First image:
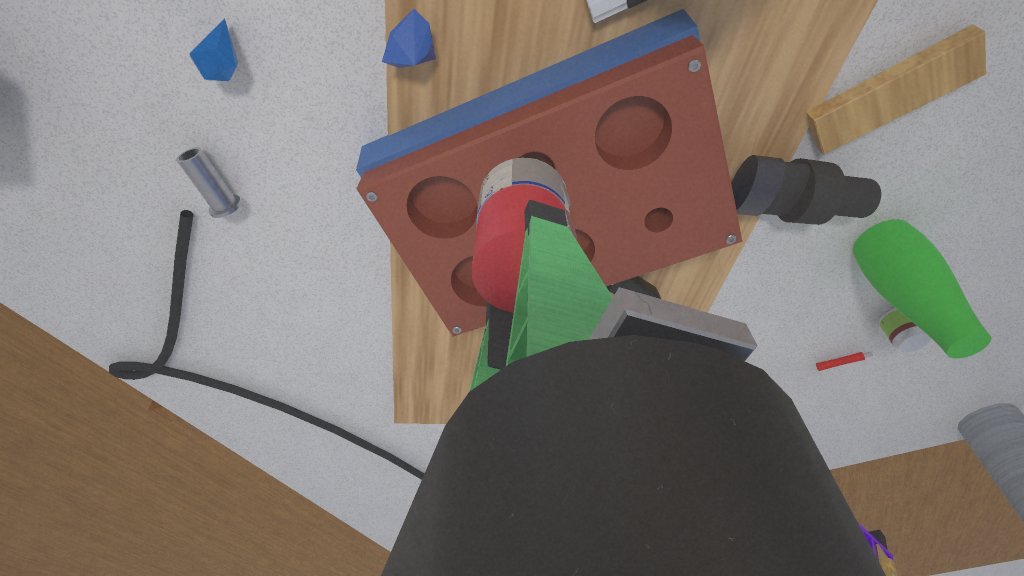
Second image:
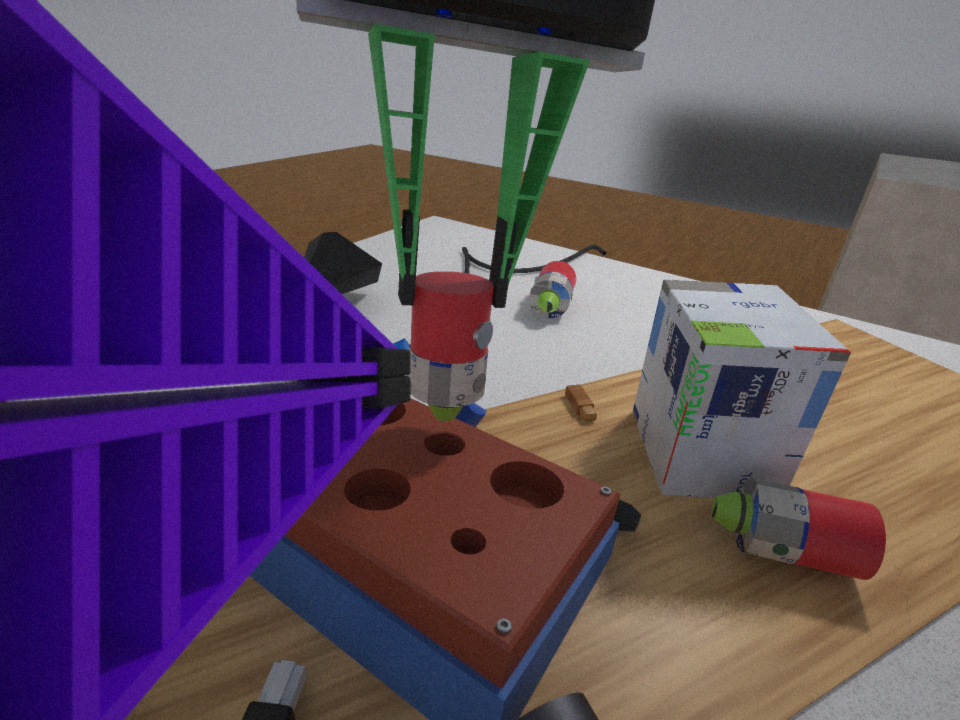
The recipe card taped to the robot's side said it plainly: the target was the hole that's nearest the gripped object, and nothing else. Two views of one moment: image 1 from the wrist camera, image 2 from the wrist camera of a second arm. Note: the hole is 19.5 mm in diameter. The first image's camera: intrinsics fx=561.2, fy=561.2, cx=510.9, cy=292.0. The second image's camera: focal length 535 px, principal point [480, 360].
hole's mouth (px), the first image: [533, 173]
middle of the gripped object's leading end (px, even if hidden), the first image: [523, 181]
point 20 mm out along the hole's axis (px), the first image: [535, 194]
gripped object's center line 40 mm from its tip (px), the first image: [523, 232]
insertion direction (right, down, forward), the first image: [-0.01, -0.61, 0.79]
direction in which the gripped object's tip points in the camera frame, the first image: [0.02, -0.63, 0.78]
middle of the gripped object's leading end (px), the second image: [444, 415]
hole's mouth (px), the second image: [444, 443]
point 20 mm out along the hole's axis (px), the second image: [448, 407]
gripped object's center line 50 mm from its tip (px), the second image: [451, 317]
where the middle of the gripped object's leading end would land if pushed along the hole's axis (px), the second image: [442, 436]
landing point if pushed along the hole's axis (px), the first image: [522, 168]

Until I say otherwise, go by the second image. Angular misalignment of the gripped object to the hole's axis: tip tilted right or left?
right

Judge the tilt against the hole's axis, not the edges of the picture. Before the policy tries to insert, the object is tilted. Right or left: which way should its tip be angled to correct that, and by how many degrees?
Left, 2 degrees

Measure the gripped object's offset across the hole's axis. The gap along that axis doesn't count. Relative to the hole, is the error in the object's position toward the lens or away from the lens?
Away from the lens

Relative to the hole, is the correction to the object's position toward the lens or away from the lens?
Toward the lens

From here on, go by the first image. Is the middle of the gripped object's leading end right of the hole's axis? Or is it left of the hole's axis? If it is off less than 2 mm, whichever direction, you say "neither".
left
